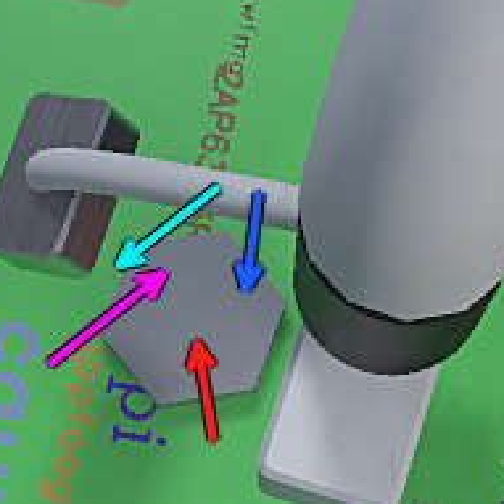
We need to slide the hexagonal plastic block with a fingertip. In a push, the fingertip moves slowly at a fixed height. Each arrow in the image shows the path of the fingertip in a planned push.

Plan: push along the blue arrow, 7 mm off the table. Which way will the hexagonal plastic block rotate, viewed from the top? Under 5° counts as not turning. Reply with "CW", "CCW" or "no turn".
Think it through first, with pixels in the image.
The push goes from [258, 194] to [246, 287].
In the image, it goes mostly down.
The center of mass is at [193, 319].
The push's line passes right of the center of mass.
Pushing down, right of the center of mass, turns it clockwise.
Answer: CW
